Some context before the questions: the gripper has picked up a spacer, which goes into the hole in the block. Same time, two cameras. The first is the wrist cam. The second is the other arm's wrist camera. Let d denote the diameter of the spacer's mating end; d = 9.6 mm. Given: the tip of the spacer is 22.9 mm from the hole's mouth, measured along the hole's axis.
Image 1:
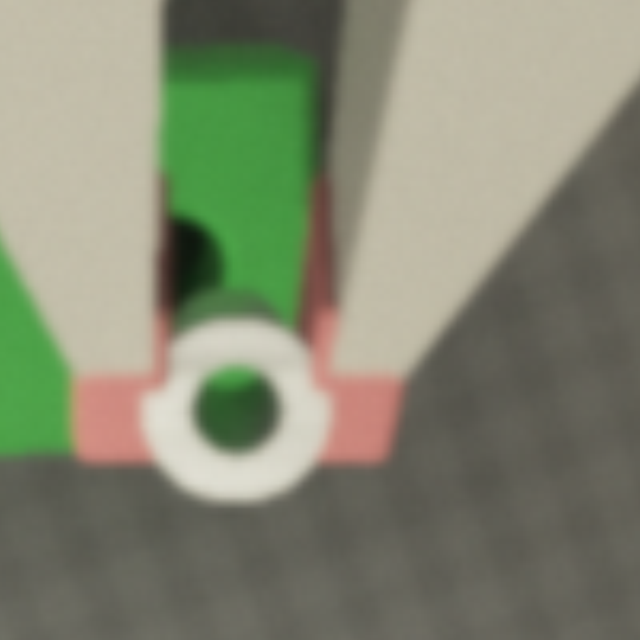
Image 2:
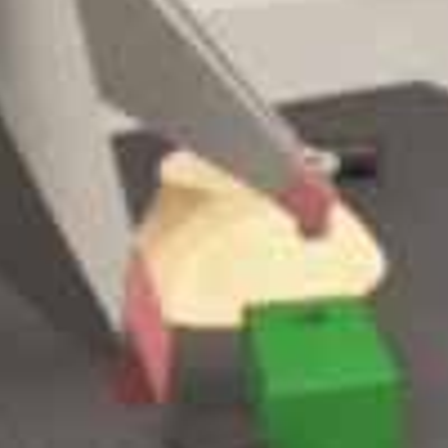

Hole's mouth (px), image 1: (171,271)
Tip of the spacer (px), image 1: (228,346)
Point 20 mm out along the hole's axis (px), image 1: (193,311)
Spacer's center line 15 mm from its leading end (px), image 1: (233,389)
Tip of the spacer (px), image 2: (313,233)
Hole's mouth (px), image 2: (309,314)
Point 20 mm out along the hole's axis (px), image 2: (306,247)
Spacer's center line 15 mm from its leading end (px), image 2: (313,182)
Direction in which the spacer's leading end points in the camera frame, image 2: [-0.04, 0.83, 0.56]
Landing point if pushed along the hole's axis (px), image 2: (316,310)
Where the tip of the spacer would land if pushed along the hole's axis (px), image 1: (198,297)
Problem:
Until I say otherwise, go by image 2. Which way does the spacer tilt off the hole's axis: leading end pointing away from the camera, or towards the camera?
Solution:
Away
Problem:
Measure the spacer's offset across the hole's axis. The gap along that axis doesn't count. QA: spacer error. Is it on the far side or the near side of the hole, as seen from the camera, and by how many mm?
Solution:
Far side, 2.7 mm
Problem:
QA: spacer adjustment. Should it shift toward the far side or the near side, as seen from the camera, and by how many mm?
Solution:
Near side, 2.7 mm
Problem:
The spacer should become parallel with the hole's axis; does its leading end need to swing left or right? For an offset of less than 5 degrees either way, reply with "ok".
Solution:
ok
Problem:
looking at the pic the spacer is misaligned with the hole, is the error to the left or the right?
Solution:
to the right
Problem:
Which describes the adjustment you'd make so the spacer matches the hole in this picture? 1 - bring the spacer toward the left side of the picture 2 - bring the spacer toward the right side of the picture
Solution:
1
